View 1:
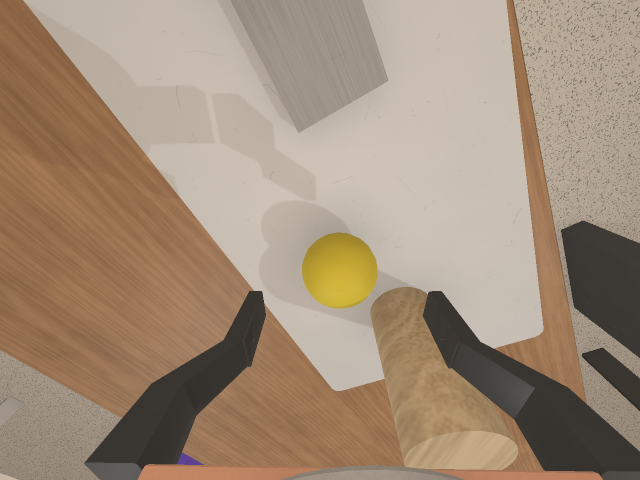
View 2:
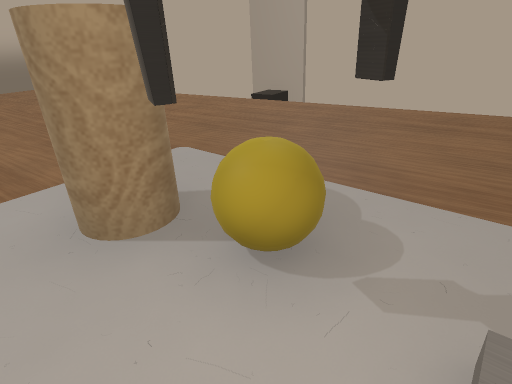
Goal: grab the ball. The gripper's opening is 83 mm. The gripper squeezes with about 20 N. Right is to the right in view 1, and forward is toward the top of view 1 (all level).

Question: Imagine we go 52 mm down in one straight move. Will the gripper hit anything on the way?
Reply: No.
